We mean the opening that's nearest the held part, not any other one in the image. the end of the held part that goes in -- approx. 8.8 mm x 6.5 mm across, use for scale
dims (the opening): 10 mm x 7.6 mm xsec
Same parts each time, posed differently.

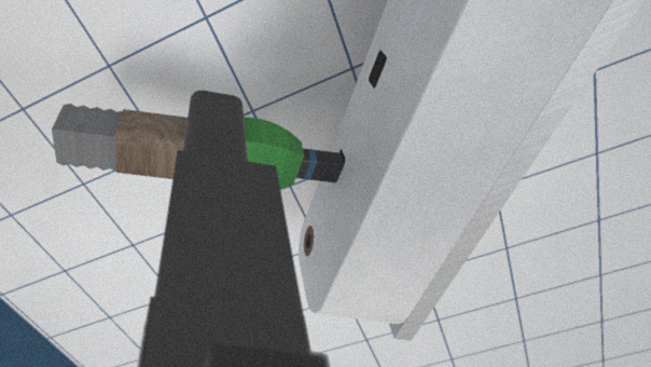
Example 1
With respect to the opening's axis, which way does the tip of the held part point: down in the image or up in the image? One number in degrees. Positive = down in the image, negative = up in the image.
-2.1

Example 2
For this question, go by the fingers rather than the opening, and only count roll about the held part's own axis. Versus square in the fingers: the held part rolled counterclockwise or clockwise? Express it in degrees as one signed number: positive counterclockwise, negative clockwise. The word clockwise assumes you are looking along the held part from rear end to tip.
-9.6

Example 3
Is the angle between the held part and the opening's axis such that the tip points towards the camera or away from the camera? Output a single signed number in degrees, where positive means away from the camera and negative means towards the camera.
-1.5
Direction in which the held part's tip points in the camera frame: [0.99, 0.12, 0.07]

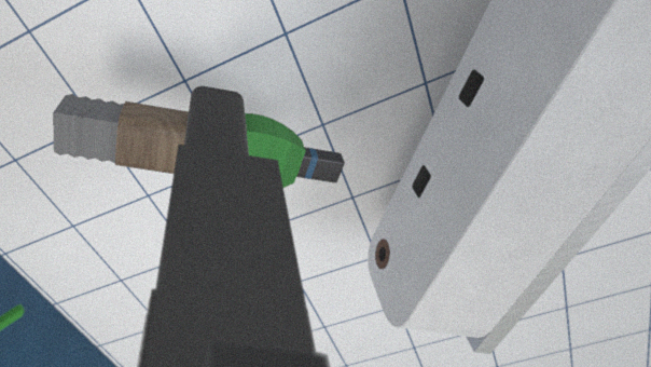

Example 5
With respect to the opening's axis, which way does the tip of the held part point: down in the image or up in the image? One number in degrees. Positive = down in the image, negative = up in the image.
0.0

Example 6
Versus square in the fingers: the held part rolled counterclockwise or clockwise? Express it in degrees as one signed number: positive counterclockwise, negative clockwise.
0.0

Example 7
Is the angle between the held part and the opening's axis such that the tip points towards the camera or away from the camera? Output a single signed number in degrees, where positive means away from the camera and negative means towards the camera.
0.0
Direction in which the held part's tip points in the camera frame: [0.98, 0.15, 0.10]

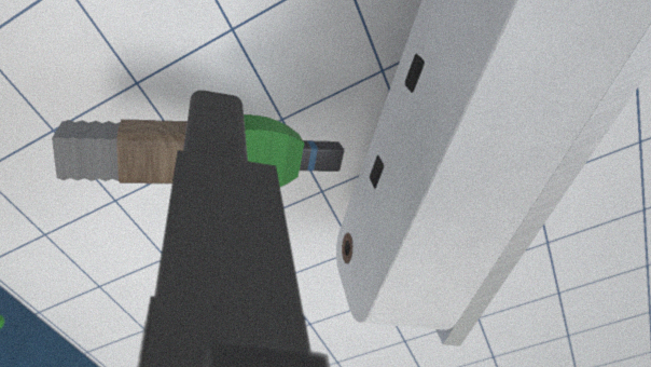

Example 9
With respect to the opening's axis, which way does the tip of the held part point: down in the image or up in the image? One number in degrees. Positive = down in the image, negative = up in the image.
-4.4

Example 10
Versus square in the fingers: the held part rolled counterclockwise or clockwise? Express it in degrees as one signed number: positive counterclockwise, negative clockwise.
5.6

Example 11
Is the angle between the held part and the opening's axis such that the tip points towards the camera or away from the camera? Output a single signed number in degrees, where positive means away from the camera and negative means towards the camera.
1.8
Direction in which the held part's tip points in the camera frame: [0.99, 0.02, 0.10]

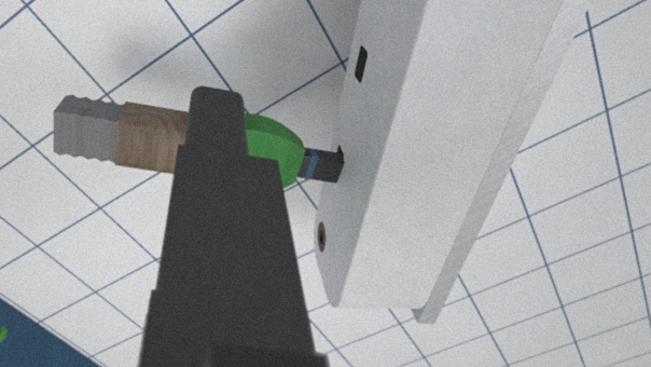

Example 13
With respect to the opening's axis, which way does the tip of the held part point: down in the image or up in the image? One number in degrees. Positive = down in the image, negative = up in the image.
7.7

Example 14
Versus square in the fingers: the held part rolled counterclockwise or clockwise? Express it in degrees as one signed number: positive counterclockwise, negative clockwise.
2.8

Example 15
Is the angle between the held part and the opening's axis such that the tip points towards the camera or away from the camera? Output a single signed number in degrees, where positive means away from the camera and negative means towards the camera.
3.0
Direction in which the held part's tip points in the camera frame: [0.98, 0.15, 0.10]

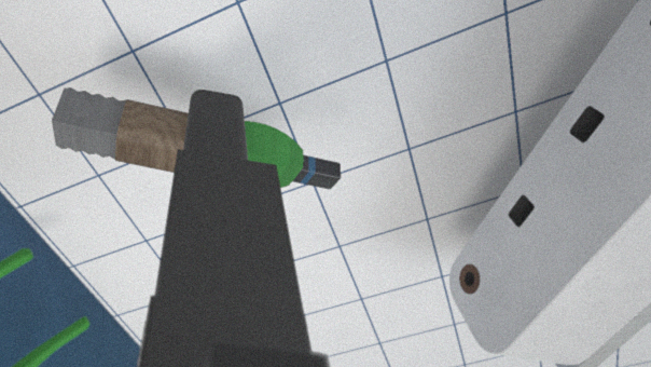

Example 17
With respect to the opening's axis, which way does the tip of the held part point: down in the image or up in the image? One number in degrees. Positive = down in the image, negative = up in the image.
1.5

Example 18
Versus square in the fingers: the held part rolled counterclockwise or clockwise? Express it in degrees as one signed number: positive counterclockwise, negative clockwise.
-25.1

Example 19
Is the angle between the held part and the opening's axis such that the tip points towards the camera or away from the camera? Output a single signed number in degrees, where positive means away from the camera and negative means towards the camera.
0.9
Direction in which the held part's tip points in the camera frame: [0.97, 0.20, 0.13]

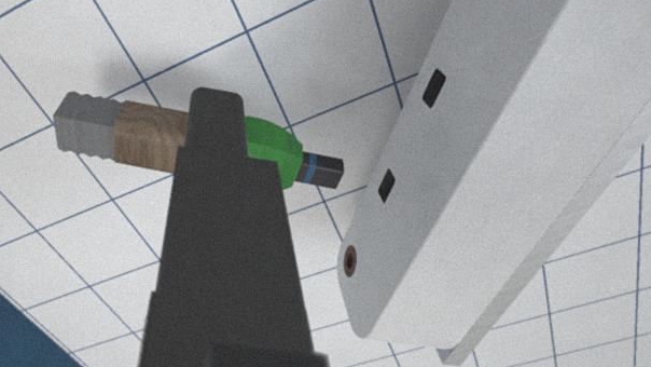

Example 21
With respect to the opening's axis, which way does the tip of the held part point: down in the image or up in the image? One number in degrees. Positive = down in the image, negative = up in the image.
2.0

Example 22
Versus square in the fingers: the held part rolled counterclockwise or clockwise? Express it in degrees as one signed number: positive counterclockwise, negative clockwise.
-11.7

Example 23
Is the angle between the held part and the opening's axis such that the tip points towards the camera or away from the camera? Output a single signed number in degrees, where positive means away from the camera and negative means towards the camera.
-5.2
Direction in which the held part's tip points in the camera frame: [0.98, 0.19, 0.01]

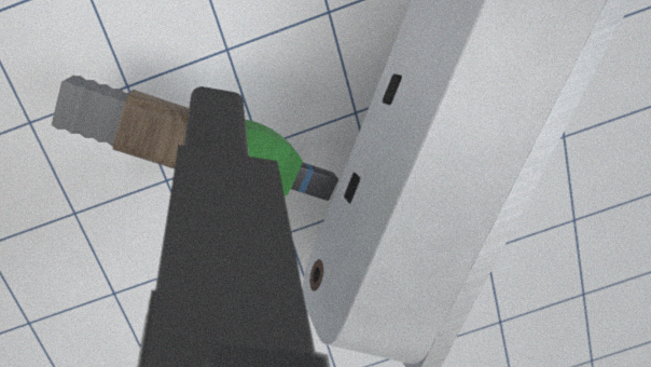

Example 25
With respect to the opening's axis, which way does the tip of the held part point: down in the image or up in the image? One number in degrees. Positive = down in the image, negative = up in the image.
2.2

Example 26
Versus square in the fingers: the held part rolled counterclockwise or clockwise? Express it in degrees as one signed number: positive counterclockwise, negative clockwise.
14.2

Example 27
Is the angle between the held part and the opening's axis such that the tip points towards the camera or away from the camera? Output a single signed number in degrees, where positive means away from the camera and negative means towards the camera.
0.5
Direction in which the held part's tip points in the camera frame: [0.94, 0.30, 0.15]

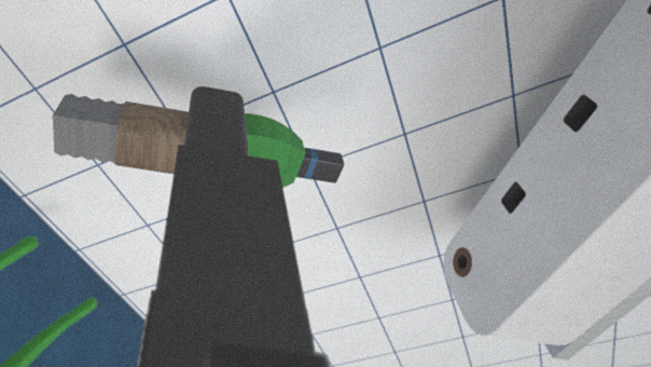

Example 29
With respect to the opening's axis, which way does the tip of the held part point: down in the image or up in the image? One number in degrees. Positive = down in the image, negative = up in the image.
0.1

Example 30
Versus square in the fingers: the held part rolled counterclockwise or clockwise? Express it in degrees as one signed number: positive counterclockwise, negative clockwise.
-4.3

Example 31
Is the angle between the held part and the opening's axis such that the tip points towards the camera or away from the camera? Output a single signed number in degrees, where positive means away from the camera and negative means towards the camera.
-0.1
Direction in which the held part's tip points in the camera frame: [0.98, 0.15, 0.10]
